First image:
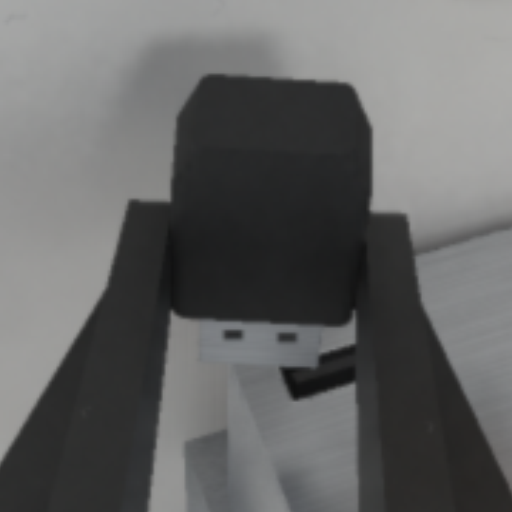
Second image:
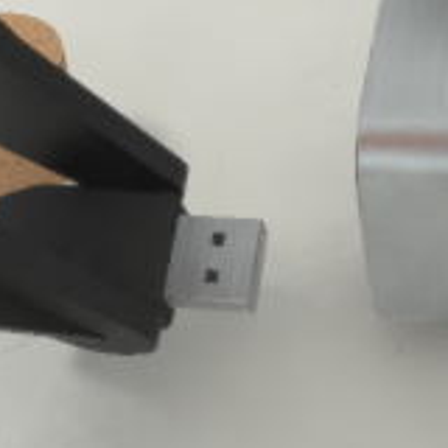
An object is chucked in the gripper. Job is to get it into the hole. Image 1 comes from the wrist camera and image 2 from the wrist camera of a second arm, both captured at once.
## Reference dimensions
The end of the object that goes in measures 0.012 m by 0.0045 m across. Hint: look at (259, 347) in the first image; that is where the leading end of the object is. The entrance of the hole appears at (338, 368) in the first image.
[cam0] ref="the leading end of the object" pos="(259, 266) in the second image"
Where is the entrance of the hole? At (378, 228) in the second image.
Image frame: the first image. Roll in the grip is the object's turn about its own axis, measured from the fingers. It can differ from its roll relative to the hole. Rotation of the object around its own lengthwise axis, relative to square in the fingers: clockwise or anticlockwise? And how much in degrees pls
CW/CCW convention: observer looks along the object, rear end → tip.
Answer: 0°

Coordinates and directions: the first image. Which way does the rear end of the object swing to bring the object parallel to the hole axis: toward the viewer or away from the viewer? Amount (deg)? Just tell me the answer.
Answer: away, 1°

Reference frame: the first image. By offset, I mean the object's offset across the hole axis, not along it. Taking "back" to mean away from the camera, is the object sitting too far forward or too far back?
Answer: too far forward

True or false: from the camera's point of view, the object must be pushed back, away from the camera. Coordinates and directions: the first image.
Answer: True

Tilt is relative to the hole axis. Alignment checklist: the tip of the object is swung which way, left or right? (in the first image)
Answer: left

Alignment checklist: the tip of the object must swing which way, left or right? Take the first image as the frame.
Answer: right

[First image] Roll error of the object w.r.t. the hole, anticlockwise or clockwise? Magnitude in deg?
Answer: clockwise, 22°

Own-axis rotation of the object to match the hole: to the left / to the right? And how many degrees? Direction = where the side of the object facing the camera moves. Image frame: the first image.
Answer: right, 22°
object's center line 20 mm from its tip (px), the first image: (267, 233)
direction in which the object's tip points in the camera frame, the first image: [-0.10, 0.58, 0.81]
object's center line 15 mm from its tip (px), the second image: (152, 259)
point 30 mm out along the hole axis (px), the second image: (172, 222)
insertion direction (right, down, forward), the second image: [0.99, 0.02, -0.12]
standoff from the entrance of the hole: 14.7 mm
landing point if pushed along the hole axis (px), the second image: (367, 269)
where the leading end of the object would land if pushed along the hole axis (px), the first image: (257, 419)
